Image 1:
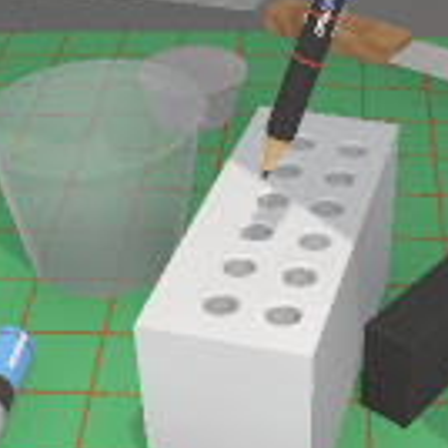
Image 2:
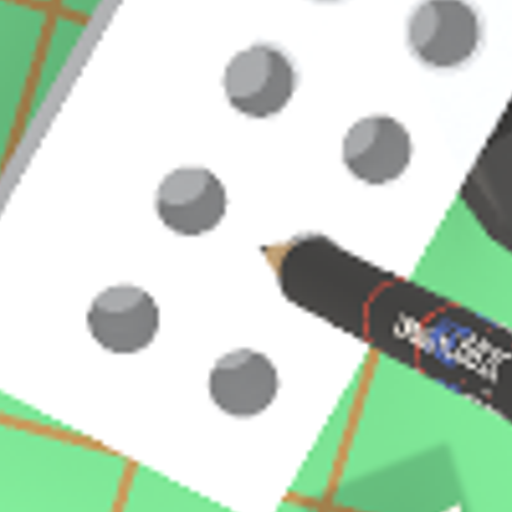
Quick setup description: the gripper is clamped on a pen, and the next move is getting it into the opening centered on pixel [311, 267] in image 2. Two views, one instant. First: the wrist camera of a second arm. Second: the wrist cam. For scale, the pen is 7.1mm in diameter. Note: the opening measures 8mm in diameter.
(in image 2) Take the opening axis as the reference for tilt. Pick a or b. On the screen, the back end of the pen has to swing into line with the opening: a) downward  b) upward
b

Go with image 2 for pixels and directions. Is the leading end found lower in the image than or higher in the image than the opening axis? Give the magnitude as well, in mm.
5.6 mm higher

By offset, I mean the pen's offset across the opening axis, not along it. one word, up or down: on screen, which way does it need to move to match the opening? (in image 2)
down

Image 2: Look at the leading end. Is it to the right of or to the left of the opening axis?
Left

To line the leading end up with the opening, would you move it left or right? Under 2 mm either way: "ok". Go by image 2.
Right
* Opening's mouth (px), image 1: [299, 274]
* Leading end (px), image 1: [263, 180]
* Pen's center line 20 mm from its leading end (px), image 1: [288, 109]
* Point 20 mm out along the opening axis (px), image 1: [300, 207]
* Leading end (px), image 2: [262, 248]
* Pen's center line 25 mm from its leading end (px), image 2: [358, 297]
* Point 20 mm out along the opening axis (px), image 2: [330, 292]
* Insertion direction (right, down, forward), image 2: [-0.22, -0.15, 0.97]
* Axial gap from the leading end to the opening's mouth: 25.6 mm
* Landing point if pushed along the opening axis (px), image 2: [243, 220]
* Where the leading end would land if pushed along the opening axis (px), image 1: [263, 266]

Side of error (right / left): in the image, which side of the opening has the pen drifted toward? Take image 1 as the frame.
Left
